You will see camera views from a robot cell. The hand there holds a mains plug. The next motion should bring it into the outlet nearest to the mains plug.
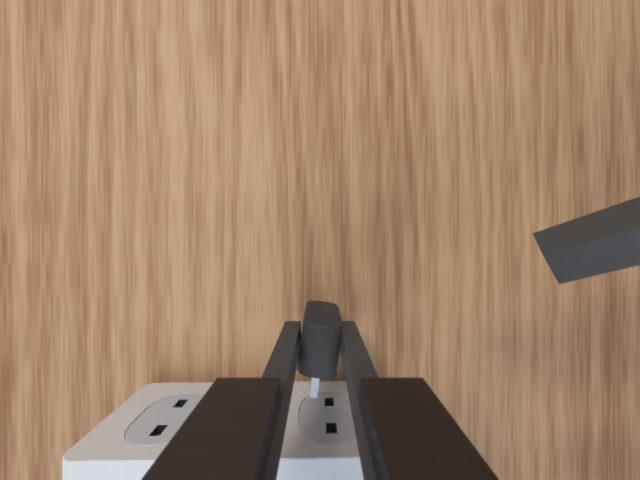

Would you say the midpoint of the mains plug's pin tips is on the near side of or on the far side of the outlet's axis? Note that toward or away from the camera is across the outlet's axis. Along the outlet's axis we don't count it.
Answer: far side

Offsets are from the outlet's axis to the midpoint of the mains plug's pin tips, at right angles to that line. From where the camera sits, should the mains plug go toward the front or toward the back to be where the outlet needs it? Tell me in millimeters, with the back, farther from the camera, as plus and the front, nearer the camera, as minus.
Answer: -7.2 mm

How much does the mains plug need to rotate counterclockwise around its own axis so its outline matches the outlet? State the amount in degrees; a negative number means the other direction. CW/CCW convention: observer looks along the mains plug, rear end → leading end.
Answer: +0.9

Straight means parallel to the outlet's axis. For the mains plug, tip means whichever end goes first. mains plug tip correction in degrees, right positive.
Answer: 7.0

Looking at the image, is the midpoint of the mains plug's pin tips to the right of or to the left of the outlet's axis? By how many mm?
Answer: left, 9.0 mm

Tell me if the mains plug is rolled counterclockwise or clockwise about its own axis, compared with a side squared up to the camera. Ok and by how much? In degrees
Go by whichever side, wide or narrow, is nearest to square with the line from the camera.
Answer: counterclockwise, 2.7°

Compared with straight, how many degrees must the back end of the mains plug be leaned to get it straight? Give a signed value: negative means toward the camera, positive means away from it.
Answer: +2.9°

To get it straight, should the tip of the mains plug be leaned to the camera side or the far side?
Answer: Lean it 2.9° to the camera side.

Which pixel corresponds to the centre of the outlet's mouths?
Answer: [330, 414]

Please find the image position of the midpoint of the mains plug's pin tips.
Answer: [313, 382]

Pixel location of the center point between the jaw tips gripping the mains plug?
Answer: [320, 332]

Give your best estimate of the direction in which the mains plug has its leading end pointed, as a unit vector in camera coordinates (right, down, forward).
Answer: [-0.12, 0.99, 0.05]

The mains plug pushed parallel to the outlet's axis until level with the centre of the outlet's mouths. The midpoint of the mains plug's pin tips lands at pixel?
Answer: [313, 405]
